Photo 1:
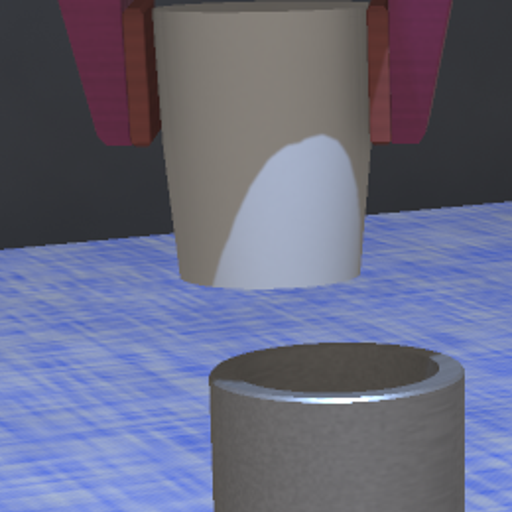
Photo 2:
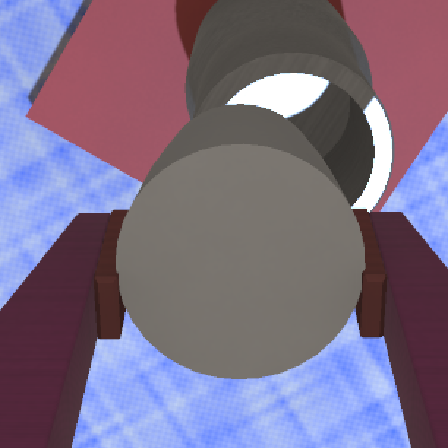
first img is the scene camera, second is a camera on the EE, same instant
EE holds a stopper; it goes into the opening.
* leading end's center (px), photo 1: (270, 274)
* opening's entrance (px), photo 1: (336, 368)
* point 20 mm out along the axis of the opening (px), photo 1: (333, 195)
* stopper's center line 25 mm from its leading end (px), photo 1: (265, 50)
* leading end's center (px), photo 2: (239, 180)
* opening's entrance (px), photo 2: (291, 154)
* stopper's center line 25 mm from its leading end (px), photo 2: (240, 247)
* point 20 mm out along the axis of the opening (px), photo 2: (301, 200)
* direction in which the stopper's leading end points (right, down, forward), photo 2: [-0.02, -0.20, 0.98]
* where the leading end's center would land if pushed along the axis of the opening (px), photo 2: (239, 156)
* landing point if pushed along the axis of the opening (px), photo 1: (272, 369)
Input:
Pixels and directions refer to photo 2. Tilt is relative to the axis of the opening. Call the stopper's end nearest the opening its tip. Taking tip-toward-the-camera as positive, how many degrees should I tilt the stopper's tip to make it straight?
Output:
2 degrees
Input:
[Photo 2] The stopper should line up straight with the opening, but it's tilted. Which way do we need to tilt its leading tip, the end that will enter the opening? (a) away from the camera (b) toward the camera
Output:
b
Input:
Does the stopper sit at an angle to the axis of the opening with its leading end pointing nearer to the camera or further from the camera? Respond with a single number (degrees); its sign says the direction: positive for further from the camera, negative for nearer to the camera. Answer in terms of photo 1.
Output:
-2
